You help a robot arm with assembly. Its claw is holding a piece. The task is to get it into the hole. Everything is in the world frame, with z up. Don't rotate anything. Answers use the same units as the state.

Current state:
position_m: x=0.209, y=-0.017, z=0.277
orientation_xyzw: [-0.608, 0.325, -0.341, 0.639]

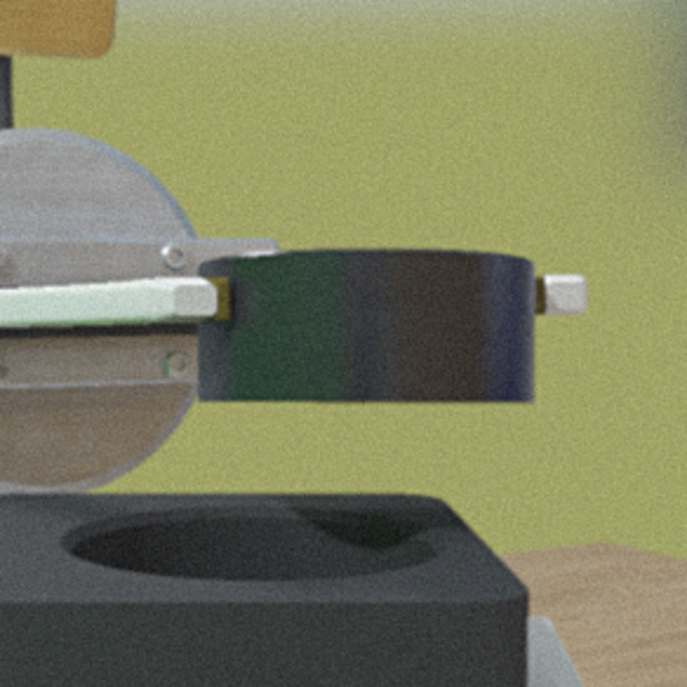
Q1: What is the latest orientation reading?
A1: [-0.608, 0.325, -0.341, 0.639]
